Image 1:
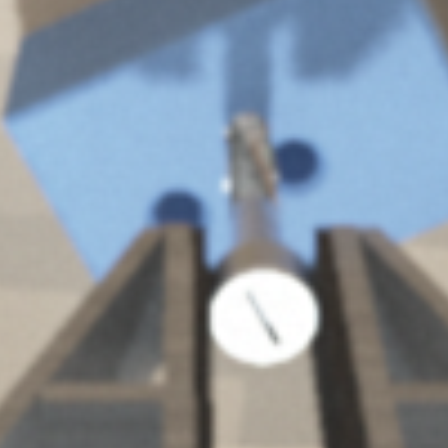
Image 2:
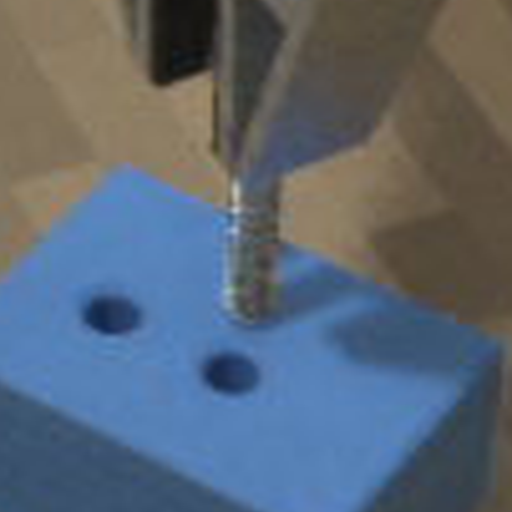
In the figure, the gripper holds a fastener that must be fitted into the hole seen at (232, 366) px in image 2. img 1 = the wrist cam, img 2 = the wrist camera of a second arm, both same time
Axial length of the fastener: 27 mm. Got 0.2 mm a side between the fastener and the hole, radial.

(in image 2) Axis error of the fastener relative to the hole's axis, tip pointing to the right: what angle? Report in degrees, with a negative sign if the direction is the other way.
0.0
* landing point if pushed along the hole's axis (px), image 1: (247, 126)
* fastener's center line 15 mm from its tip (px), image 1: (255, 225)
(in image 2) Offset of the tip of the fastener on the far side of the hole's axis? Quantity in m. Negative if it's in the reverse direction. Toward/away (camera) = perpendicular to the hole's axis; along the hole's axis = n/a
0.0055
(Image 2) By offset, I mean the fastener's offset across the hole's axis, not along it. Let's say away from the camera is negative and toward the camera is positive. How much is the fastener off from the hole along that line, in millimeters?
-5.5 mm
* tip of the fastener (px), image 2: (248, 305)
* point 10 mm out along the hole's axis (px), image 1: (302, 227)
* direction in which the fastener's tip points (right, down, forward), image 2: [-0.02, 0.72, 0.70]
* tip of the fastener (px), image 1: (247, 133)
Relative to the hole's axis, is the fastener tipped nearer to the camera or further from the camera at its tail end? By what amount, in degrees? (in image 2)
0.0°
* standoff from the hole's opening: 0.0013 m
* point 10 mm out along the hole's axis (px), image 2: (238, 272)
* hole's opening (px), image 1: (294, 166)
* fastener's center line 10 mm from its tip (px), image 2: (254, 210)
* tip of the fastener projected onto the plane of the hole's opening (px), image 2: (247, 317)
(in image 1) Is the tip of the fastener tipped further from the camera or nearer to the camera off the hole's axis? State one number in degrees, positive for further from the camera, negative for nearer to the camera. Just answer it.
0.0
